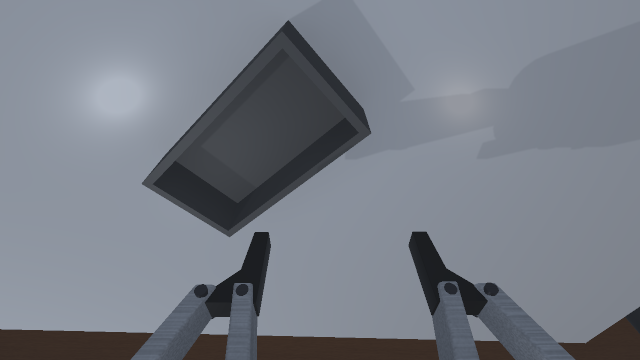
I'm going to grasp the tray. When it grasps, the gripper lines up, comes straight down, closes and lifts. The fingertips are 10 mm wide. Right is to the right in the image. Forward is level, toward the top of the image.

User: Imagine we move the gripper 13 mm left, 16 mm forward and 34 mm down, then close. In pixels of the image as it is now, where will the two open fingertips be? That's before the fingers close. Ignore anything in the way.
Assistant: (251, 169) and (375, 169)

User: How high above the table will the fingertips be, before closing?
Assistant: 17 mm

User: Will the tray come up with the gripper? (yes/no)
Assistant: yes

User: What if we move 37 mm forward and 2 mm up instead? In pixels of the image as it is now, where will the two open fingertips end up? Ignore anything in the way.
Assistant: (258, 178) and (430, 178)

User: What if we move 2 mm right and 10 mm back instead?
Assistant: (276, 253) and (410, 252)
